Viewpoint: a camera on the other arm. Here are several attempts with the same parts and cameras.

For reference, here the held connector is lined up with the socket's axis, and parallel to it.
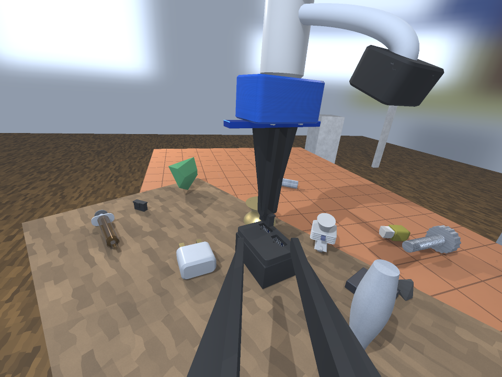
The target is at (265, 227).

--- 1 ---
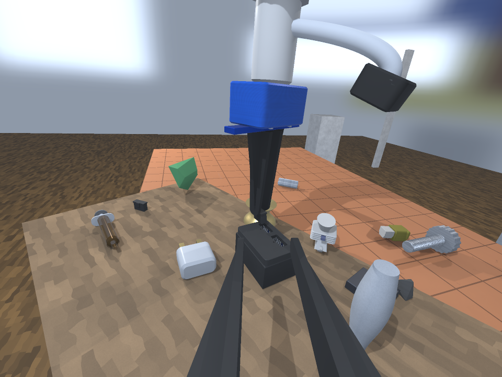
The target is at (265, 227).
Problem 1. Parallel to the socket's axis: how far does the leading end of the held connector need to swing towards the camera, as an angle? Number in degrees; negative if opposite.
-1.4
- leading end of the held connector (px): (260, 220)
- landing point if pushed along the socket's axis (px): (260, 222)
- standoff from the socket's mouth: 3.0 mm

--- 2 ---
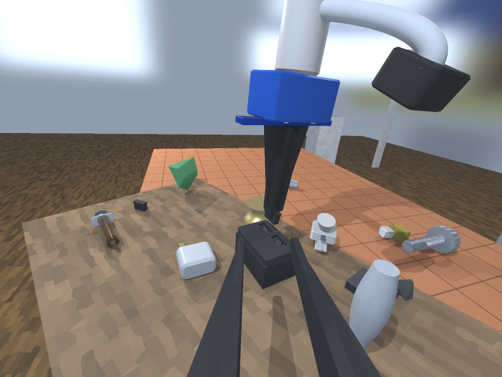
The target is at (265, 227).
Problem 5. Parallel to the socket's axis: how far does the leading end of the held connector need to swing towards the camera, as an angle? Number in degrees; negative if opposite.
+1.1
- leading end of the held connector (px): (271, 219)
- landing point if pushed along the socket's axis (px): (270, 227)
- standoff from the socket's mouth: 11.8 mm

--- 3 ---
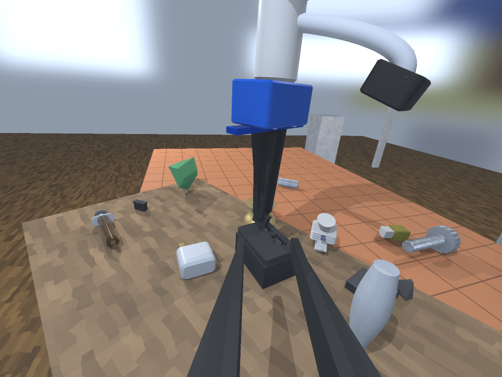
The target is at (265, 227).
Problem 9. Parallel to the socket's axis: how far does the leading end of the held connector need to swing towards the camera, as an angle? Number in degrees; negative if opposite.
-2.0
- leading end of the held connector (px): (259, 223)
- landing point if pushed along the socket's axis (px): (259, 226)
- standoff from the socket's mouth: 4.6 mm

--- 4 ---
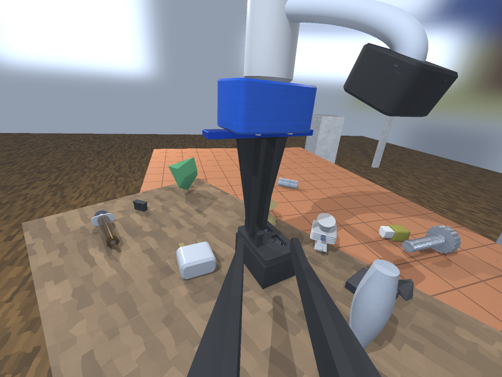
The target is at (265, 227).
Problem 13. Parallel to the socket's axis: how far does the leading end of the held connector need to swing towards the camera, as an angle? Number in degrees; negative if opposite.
+1.8
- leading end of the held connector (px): (254, 239)
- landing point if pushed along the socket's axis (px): (254, 241)
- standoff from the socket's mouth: 2.7 mm

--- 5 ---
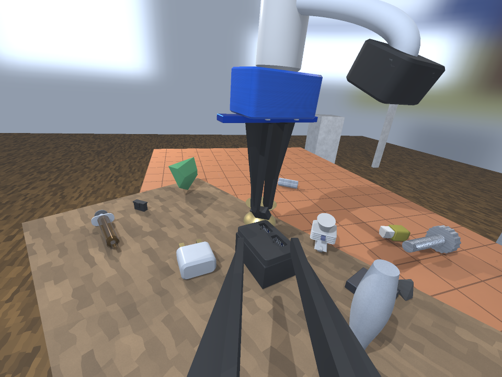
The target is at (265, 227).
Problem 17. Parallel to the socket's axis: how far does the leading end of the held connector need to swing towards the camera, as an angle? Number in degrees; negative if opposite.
+23.6
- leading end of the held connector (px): (263, 216)
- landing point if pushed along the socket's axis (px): (262, 226)
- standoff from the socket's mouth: 15.7 mm

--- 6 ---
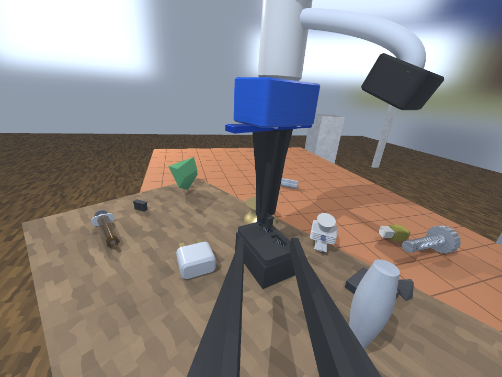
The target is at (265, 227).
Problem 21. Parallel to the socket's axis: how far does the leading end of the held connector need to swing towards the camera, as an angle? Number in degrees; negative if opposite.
0.0
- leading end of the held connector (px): (264, 224)
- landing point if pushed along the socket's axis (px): (264, 228)
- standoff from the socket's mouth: 5.9 mm

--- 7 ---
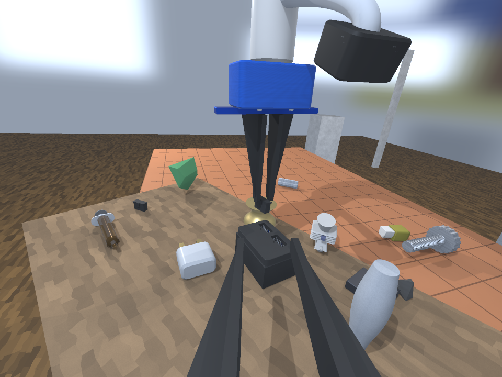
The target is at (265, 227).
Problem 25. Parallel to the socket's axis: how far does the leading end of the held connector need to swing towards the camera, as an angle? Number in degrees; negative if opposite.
-2.4
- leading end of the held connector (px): (261, 209)
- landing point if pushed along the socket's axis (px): (260, 223)
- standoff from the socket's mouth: 20.2 mm
